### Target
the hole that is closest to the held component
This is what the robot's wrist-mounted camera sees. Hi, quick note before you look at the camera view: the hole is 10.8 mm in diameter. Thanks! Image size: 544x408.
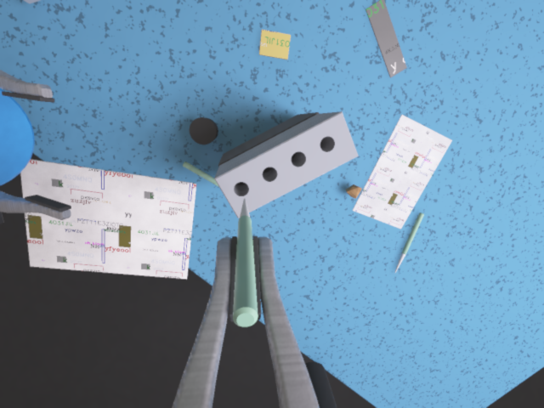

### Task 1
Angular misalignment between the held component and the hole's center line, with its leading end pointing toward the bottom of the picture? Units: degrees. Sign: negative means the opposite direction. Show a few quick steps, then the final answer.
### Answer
Leading end at [244, 199]
50 mm back along its center line: [244, 234]
If it were straight, that would be at [247, 231]
The difference has a component of 2.2 px toward the bottom of the picture
At about 2.05 px/mm, that's 2.2 / 2.05 = 1.1 mm
Its rear end leans asin(1.1 / 50) = 1° that way, so its leading end points toward the top of the picture
Answer: -1
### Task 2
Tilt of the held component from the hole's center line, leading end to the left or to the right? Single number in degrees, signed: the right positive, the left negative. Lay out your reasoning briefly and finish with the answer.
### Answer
Leading end at [244, 199]
50 mm back along its center line: [244, 234]
If it were straight, that would be at [247, 231]
The difference has a component of 2.6 px to the left
At about 2.25 px/mm, that's 2.6 / 2.25 = 1.2 mm
Its rear end leans asin(1.2 / 50) = 1° that way, so its leading end points to the right
Answer: 1
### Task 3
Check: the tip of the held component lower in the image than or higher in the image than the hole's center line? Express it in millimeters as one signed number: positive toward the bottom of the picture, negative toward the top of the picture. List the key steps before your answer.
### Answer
Leading end at [244, 199], hole at [241, 189]
Gap along the axis ≈ 22.2 mm
Pushed straight in, it lands at [243, 190]
Its miss has a component of 1.1 px toward the bottom of the picture
Scale that way ≈ 1.36 px/mm
Offset = 1.1 / 1.36 = 0.8 mm
Answer: 0.8
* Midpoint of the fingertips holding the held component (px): [244, 240]
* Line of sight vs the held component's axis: 18°
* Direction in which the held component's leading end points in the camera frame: [-0.10, -0.33, 0.94]
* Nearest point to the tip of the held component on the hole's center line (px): [241, 198]
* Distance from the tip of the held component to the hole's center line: 1.9 mm
